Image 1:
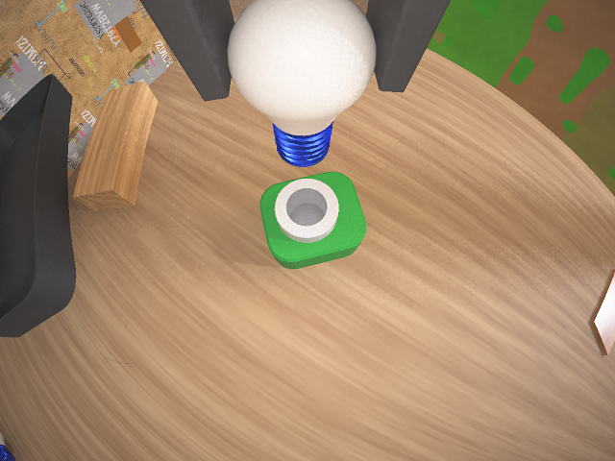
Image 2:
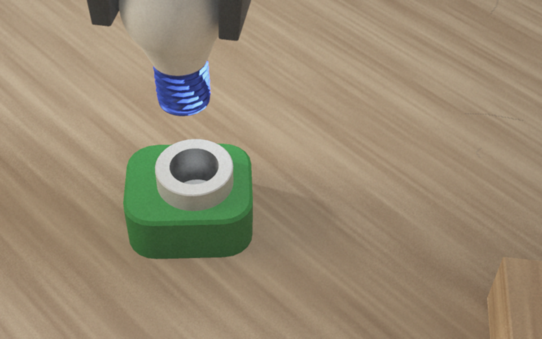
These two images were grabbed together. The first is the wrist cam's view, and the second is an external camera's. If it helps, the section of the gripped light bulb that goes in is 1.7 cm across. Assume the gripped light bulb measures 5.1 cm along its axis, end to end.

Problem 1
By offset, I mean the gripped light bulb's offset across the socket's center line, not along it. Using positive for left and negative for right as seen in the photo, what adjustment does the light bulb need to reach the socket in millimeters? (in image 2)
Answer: -1.6 mm
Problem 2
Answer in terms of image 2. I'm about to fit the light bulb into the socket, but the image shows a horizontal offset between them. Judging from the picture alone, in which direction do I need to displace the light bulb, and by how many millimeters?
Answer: Right, 1.6 mm.
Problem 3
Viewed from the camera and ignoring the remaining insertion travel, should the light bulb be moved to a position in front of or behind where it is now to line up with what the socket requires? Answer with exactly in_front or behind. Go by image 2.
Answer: behind
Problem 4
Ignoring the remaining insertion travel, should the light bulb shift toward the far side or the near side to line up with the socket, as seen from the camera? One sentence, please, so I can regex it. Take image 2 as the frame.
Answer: It should shift toward the far side.
